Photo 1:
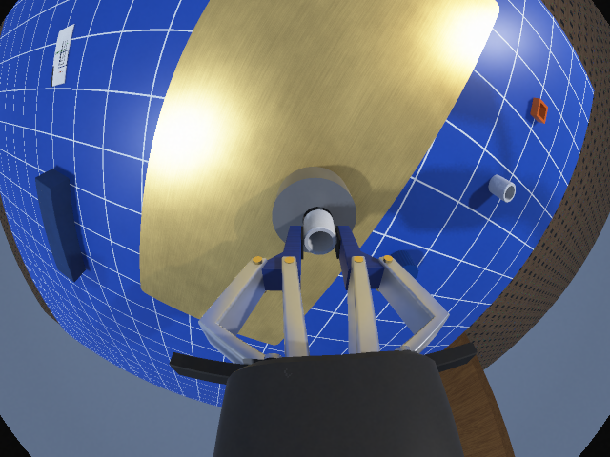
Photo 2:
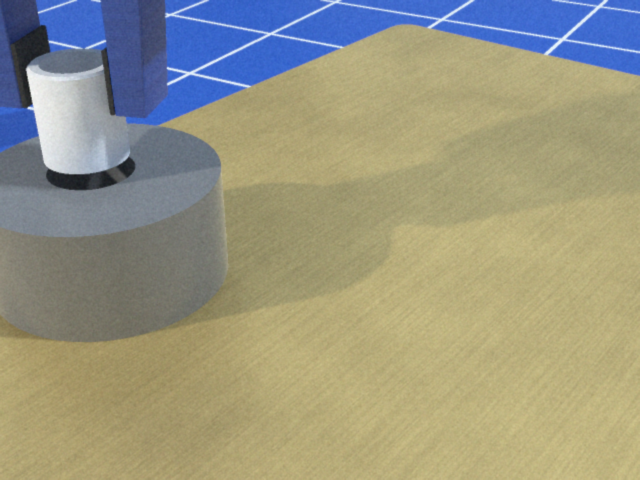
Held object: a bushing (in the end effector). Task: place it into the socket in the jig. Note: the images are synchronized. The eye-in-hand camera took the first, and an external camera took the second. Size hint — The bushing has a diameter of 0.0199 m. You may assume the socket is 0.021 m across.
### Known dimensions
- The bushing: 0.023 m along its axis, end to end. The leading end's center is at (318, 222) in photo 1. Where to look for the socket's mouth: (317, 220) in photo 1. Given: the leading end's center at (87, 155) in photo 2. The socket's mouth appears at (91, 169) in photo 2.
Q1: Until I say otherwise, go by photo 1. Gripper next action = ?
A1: It's lined up and straight, so push it straight in.
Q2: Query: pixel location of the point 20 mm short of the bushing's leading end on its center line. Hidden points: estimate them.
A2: (320, 239)
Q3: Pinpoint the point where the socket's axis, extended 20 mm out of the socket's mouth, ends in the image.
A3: (319, 236)
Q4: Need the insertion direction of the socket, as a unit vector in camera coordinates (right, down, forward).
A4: [0.00, -0.48, 0.88]
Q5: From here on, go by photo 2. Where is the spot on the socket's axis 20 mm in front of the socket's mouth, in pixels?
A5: (78, 91)
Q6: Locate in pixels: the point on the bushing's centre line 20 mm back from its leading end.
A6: (74, 74)
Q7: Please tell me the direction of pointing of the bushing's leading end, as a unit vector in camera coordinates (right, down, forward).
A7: [0.00, 0.86, 0.51]
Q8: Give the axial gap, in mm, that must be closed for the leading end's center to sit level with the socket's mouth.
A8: 4.1 mm
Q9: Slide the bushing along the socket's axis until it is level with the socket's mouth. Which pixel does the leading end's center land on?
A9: (89, 170)
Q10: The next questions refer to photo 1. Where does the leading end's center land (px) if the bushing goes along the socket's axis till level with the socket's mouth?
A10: (318, 220)
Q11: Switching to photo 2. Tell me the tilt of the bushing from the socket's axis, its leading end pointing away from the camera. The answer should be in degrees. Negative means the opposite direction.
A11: 0
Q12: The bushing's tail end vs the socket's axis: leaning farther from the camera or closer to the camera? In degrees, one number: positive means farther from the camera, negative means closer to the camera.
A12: 0
